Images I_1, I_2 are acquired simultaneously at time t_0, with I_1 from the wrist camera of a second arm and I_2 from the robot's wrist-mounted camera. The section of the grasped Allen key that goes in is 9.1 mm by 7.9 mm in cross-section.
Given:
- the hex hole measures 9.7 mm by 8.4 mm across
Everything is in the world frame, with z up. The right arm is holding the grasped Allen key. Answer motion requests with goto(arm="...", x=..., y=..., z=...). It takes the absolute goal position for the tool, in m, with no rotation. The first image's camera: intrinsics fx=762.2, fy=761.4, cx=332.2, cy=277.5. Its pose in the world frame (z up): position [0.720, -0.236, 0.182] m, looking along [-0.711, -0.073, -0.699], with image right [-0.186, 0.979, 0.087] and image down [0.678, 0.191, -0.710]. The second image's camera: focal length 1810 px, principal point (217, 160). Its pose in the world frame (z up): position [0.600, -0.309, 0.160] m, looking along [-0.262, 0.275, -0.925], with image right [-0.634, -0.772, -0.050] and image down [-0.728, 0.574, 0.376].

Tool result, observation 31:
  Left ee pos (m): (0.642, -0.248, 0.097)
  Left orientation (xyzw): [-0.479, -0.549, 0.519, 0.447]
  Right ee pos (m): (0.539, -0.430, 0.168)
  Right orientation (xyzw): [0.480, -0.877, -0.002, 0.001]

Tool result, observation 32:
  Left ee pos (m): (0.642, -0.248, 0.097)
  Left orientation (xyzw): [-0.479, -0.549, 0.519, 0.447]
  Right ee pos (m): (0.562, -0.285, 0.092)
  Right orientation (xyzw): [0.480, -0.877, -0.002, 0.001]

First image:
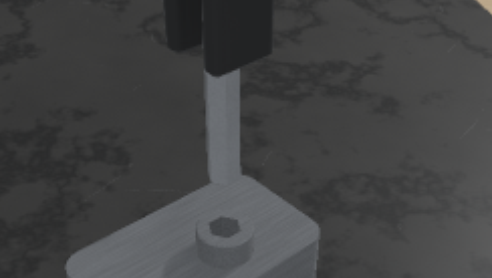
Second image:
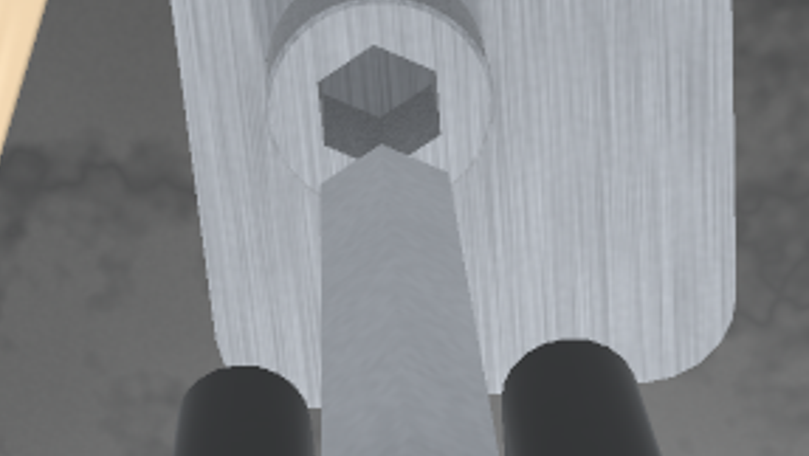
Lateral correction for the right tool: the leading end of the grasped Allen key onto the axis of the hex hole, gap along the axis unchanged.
goto(arm="right", x=0.562, y=-0.285, z=0.092)

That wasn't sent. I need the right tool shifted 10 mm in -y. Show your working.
Now at (0.562, -0.285, 0.092)
Move by (0.000, -0.010, 0.000)
x: 0.562 + 0.000 = 0.562
y: -0.285 - 0.010 = -0.295
z: 0.092 + 0.000 = 0.092
So: goto(arm="right", x=0.562, y=-0.295, z=0.092)

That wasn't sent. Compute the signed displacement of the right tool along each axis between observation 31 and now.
(0.023, 0.145, -0.076)
